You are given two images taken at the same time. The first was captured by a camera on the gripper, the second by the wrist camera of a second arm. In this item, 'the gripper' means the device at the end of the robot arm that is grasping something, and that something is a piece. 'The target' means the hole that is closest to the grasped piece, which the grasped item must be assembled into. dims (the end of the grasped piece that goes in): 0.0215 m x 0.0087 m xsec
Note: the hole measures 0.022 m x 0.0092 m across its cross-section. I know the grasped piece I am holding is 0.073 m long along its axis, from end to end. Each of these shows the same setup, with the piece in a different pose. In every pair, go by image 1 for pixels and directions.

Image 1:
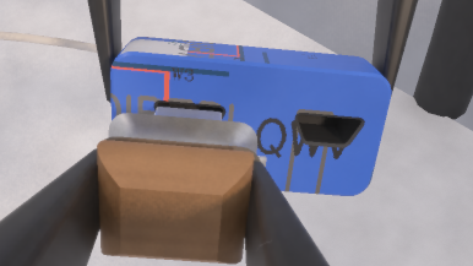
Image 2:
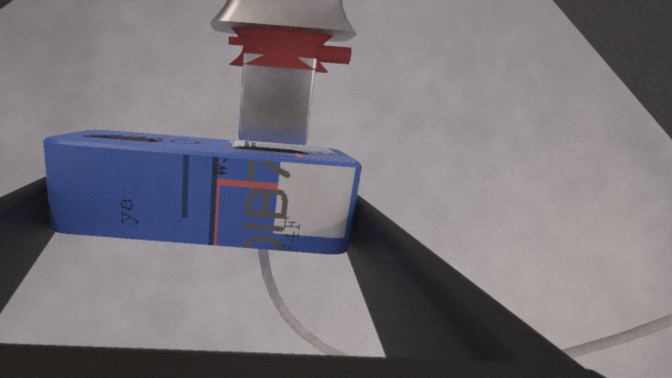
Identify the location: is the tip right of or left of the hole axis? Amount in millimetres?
0.0 mm
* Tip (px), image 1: (188, 121)
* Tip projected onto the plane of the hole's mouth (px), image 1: (189, 119)
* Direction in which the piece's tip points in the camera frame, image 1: [-0.01, -0.51, 0.86]

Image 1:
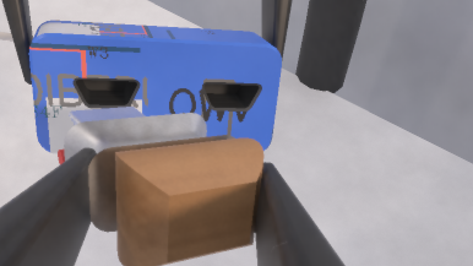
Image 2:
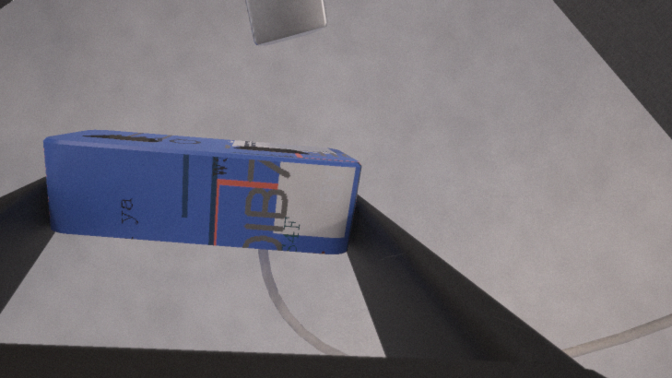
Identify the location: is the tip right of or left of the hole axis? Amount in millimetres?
Left, 2.6 mm
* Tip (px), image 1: (102, 121)
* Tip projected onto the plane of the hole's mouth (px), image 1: (100, 93)
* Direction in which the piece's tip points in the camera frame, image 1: [-0.51, -0.47, 0.72]

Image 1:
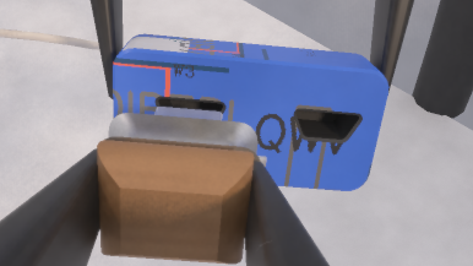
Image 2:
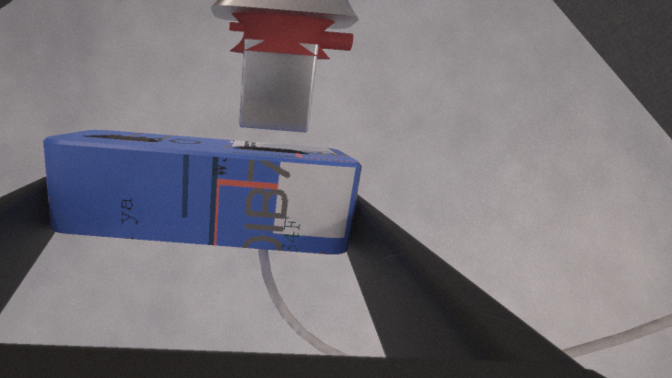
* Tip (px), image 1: (189, 121)
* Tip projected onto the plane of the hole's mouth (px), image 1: (190, 115)
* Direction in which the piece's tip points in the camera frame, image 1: [-0.01, -0.51, 0.86]

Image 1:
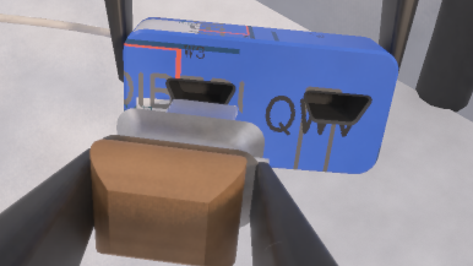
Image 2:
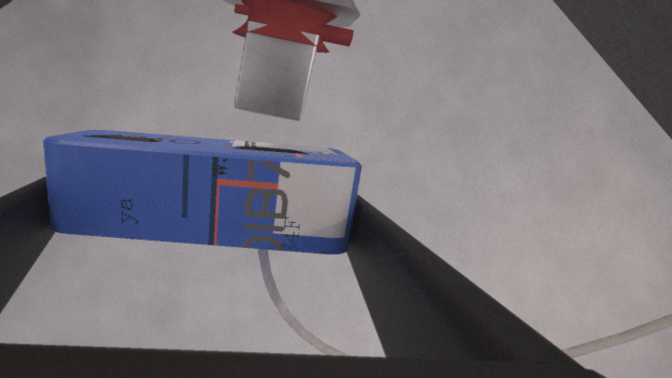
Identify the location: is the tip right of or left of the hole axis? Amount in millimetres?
Right, 2.4 mm
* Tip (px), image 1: (205, 114)
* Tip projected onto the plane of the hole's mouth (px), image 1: (206, 105)
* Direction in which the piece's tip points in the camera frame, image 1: [0.10, -0.54, 0.83]
